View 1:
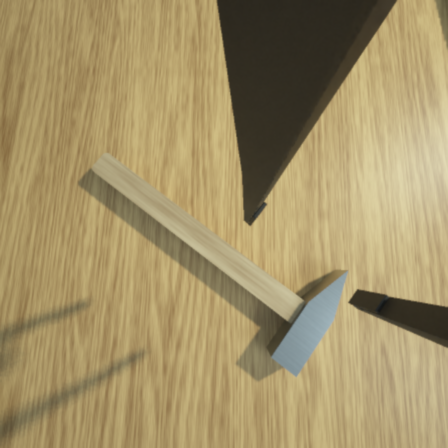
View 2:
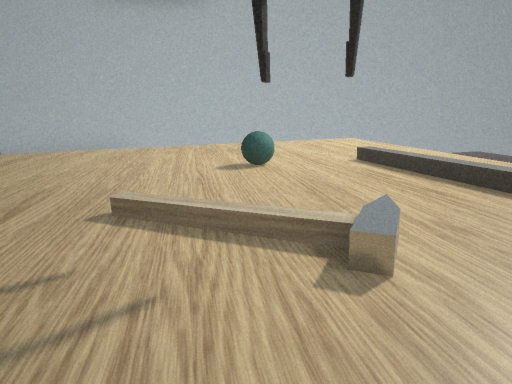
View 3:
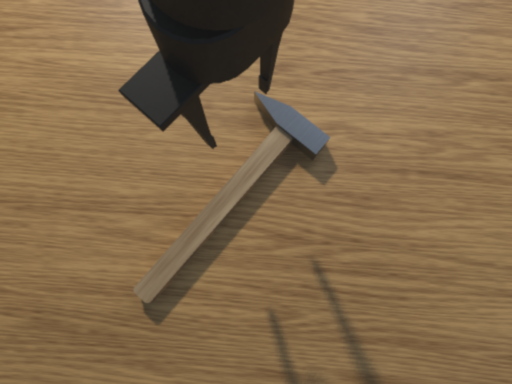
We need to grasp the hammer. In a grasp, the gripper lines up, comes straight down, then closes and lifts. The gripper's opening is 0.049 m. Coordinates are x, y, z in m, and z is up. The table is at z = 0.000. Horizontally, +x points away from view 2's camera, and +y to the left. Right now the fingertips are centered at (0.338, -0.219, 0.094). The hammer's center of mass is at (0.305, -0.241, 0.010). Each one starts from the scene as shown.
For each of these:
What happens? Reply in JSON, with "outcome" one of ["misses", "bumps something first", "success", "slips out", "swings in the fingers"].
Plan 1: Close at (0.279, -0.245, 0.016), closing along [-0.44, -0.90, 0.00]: {"outcome": "success"}
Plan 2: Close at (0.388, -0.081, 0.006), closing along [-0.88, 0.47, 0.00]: {"outcome": "swings in the fingers"}
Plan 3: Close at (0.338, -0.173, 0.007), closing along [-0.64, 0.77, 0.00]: {"outcome": "swings in the fingers"}
